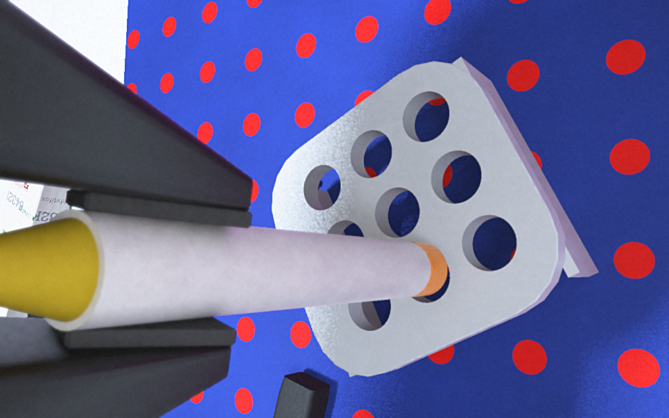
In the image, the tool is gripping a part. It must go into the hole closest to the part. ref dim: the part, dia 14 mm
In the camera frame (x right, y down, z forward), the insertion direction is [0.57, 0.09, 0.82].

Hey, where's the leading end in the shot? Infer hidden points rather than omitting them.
(424, 269)
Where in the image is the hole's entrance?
(425, 276)
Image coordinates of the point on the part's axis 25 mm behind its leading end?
(380, 269)
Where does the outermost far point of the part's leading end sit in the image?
(403, 269)
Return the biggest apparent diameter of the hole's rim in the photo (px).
53
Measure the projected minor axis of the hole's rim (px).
48
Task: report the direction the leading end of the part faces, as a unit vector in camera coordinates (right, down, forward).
[0.54, 0.09, 0.84]
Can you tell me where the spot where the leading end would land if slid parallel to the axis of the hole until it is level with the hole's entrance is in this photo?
(428, 269)
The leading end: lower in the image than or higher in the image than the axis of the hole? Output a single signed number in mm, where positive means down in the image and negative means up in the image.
-1.9
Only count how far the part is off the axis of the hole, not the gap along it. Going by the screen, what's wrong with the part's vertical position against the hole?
It's high
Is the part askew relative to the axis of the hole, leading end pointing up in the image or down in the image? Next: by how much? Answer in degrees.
0 degrees
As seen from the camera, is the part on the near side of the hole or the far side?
near
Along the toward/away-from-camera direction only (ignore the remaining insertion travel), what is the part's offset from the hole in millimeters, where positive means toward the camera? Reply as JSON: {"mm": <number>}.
{"mm": 1.0}
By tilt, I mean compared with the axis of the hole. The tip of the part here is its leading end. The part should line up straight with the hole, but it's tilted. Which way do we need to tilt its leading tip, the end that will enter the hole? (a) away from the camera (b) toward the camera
b
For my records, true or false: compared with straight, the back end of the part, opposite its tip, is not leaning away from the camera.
True
